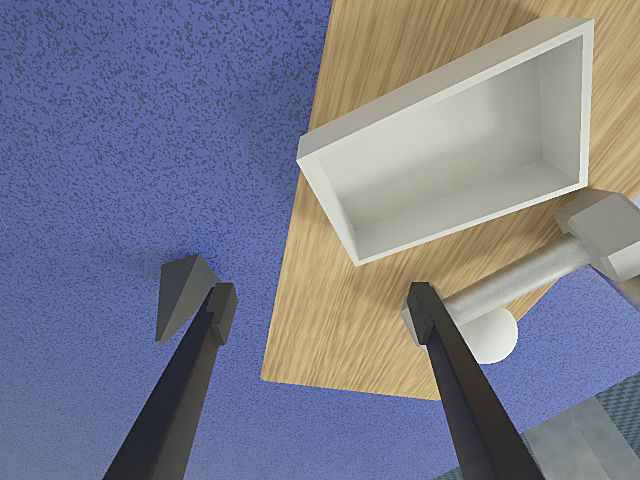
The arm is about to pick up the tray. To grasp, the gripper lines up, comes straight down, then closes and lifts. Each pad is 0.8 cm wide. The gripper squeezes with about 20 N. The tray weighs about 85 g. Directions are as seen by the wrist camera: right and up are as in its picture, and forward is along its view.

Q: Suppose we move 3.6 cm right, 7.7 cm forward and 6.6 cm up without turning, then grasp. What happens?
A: A finger hits the tray on the way in.

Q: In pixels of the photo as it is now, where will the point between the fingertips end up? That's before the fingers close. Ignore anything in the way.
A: (380, 164)

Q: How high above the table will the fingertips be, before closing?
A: 1.2 cm

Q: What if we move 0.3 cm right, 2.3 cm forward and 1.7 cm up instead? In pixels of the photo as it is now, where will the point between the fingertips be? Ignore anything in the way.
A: (328, 244)

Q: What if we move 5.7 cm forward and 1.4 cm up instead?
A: (321, 248)

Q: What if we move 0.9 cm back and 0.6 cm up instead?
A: (322, 278)

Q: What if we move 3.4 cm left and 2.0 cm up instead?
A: (229, 237)

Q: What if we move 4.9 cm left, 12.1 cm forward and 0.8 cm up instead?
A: (256, 254)

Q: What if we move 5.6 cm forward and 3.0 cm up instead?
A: (321, 220)

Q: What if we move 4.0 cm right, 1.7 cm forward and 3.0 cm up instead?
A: (417, 213)

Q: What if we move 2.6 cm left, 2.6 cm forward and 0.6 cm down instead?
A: (264, 295)
